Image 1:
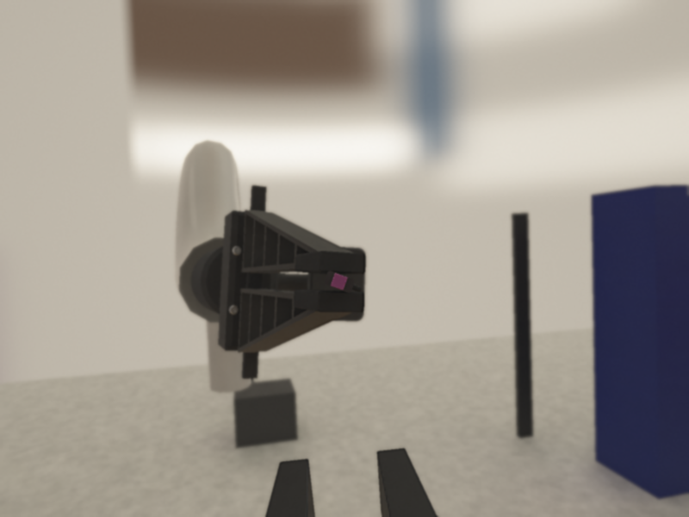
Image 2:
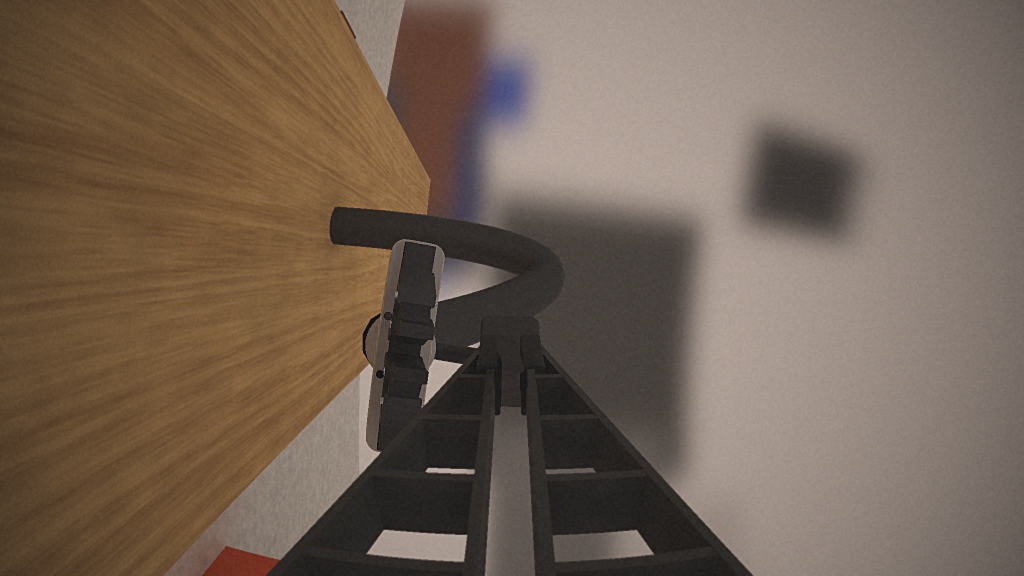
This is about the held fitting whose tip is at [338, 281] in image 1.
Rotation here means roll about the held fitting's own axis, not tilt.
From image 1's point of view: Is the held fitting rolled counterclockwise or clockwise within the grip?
clockwise
